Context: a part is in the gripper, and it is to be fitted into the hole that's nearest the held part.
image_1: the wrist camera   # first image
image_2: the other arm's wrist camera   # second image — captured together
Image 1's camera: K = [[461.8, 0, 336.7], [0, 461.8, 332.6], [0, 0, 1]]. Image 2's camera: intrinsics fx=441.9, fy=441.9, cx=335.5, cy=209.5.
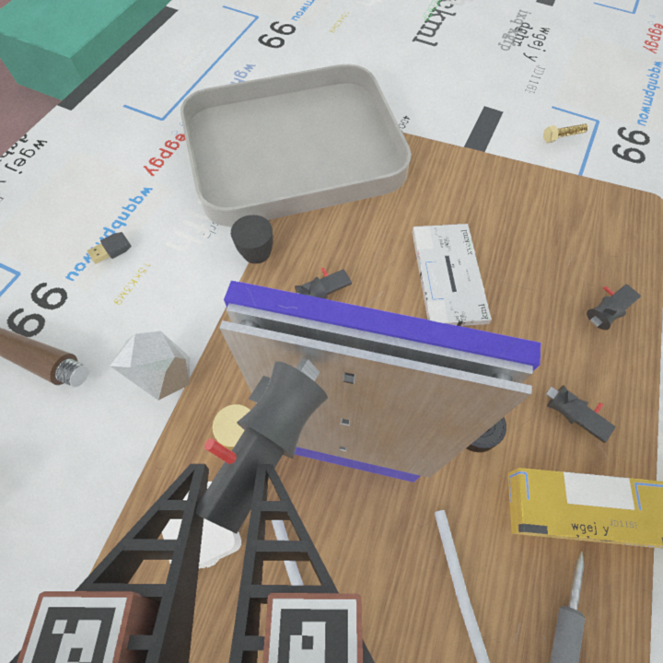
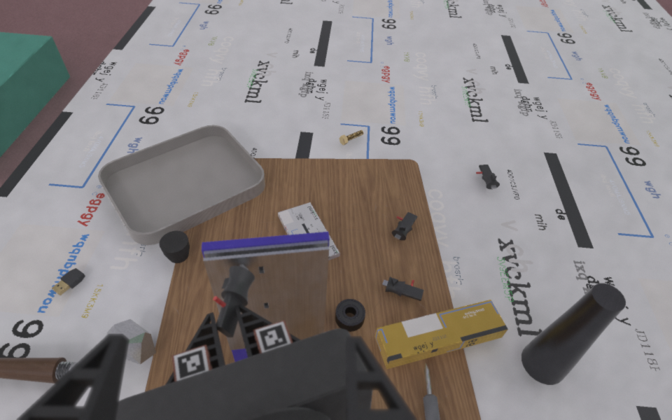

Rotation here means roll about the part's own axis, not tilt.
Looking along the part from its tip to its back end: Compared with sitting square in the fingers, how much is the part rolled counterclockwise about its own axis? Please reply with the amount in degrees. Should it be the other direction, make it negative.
-31

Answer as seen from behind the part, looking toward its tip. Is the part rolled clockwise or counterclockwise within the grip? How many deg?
31° counterclockwise

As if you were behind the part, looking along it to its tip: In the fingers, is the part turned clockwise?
no

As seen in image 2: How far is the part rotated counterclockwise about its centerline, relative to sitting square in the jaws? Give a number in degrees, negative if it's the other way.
31
